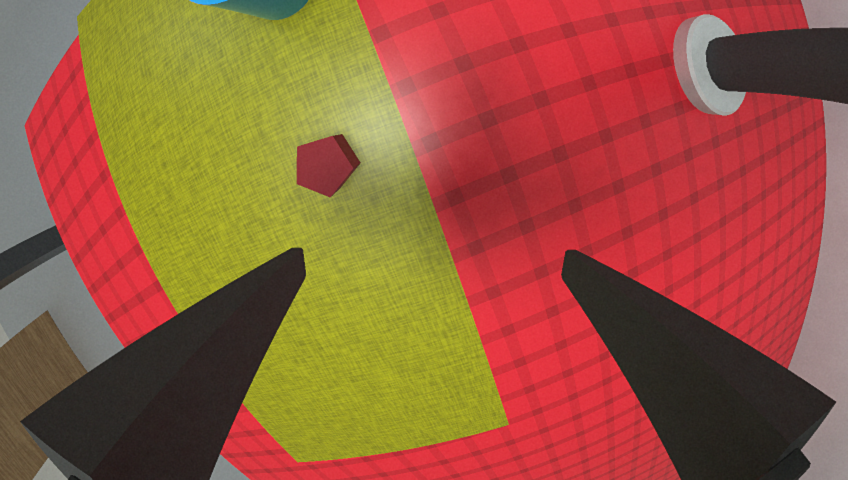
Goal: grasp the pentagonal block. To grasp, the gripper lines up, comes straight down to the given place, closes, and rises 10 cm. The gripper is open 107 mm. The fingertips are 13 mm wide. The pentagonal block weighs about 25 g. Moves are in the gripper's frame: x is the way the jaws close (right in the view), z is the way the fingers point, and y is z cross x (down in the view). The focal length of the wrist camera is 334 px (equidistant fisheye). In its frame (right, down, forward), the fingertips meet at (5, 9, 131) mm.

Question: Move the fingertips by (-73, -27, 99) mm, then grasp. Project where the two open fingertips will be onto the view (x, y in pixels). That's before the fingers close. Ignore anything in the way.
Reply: (251, 168) and (400, 163)

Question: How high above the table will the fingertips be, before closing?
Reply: 11 mm

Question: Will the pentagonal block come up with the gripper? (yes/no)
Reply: yes

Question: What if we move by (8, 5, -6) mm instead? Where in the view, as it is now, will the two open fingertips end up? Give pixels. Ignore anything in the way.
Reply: (321, 278) and (583, 278)

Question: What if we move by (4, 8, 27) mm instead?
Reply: (330, 253) and (546, 255)

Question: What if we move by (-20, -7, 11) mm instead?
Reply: (269, 236) and (514, 239)

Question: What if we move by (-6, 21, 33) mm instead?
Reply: (316, 272) and (521, 274)

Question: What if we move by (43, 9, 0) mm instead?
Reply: (411, 283) and (637, 279)

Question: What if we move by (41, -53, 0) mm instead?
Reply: (404, 123) and (658, 146)

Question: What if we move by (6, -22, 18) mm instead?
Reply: (325, 198) and (567, 202)

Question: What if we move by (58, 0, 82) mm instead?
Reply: (436, 209) and (590, 213)
